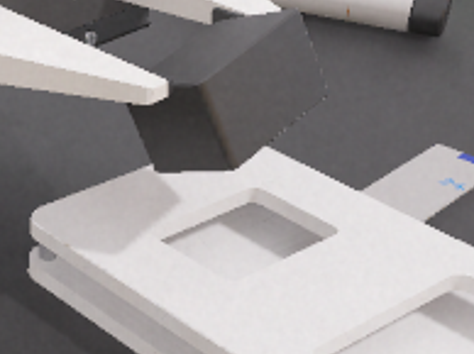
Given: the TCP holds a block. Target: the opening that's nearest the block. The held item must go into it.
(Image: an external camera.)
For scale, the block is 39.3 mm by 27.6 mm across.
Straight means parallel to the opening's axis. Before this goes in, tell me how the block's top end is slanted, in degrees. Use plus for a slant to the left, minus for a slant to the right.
+27°
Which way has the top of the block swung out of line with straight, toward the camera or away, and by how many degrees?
Away from the camera, 4°
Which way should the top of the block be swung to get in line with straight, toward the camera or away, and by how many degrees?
Toward the camera, 4°
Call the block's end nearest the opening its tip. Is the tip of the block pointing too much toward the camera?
Yes
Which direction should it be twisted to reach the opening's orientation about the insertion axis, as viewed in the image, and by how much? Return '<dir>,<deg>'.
clockwise,4
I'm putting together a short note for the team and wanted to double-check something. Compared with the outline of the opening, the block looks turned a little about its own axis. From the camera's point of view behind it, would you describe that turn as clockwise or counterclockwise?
Counterclockwise
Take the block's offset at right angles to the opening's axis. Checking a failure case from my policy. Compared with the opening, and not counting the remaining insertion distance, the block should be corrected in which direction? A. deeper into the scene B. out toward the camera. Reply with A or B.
B
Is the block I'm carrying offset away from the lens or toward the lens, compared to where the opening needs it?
It's offset away from the lens.
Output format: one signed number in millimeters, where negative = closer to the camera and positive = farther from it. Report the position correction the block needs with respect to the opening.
-3
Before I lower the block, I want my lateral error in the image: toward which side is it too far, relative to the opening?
The left.
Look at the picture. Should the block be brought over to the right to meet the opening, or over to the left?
right
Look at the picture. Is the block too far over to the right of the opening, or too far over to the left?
left
